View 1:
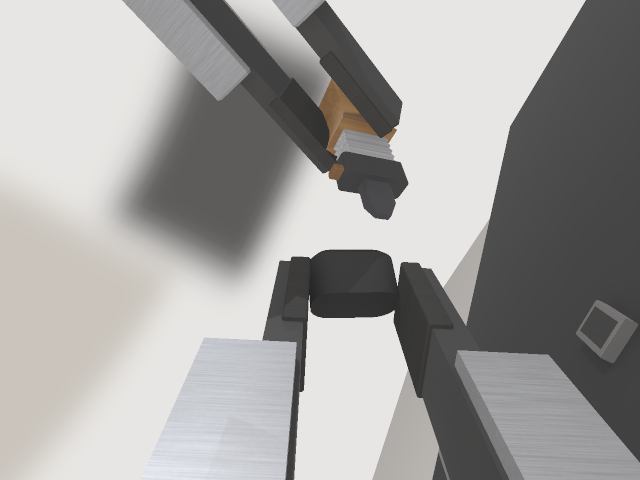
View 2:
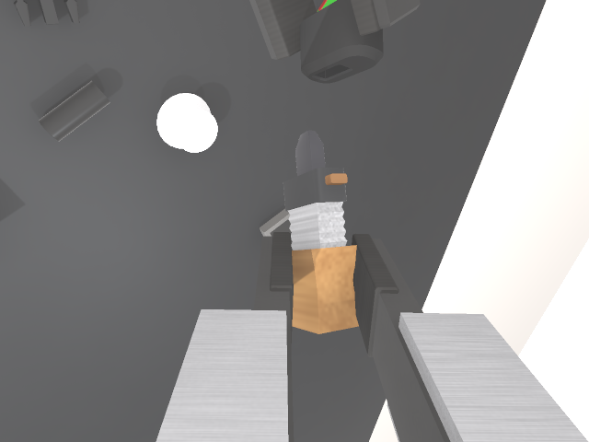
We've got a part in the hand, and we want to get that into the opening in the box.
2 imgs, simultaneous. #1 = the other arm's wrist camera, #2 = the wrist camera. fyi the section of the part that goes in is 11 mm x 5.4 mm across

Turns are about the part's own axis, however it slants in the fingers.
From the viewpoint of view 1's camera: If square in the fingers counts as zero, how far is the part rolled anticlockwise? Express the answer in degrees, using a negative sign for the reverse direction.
25
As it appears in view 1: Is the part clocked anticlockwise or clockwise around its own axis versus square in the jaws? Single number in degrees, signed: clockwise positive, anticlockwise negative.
-25
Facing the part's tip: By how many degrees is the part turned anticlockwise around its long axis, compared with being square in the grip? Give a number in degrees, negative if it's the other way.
25
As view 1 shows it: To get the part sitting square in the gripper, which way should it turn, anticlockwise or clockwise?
clockwise
